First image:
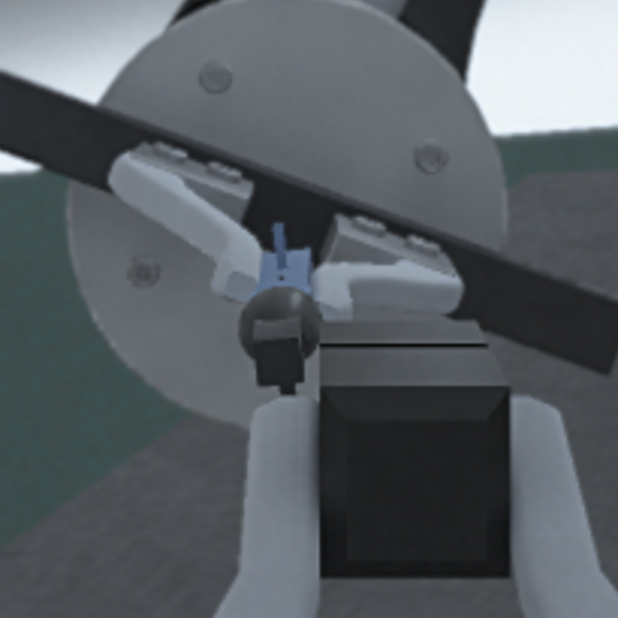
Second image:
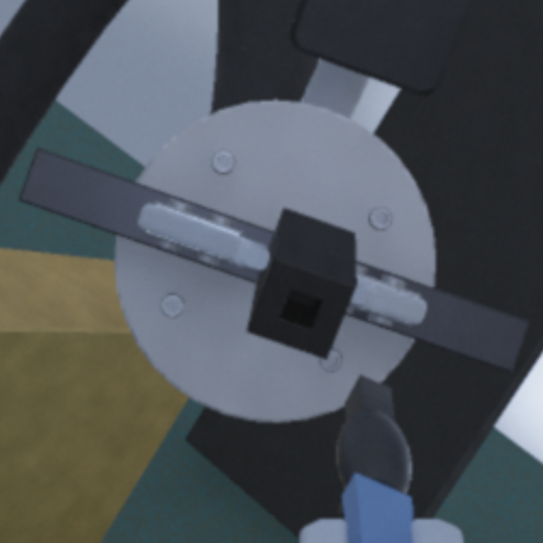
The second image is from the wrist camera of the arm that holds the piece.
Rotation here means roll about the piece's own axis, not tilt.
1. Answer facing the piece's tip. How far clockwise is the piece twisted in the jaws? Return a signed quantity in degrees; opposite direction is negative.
-26

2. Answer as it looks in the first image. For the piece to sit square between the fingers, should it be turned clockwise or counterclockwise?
Clockwise

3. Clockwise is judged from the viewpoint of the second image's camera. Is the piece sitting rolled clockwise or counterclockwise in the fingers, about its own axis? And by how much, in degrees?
Clockwise, 26 degrees

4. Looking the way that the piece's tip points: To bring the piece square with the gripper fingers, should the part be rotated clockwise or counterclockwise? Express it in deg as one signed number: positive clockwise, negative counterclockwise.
-26
